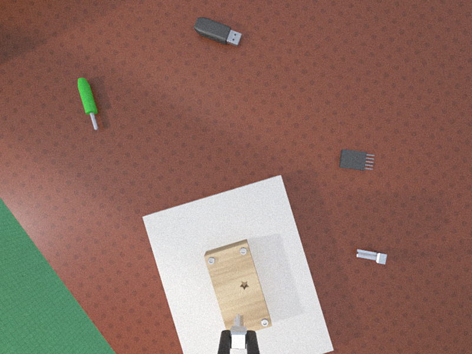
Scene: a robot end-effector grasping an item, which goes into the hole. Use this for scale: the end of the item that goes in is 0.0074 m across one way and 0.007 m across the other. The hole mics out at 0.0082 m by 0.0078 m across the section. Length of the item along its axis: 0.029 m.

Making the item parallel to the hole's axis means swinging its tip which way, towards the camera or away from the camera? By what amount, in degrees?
2° towards
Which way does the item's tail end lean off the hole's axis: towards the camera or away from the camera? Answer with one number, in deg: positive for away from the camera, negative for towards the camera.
-2
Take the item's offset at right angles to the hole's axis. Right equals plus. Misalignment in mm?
-5.2 mm
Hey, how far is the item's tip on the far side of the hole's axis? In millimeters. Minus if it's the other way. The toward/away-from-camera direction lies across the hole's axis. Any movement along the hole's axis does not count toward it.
6.0
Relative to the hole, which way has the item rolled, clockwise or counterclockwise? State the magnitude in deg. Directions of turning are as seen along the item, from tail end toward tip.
Unclear from this view: somewhere between 26° clockwise and 3° counterclockwise. A closer look or another angle would help.
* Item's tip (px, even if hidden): (239,317)
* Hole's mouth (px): (244,285)
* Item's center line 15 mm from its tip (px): (238,329)
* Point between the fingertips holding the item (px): (238,333)
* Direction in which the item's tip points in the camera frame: [0.02, 0.03, 1.00]
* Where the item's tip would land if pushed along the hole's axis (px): (238,292)
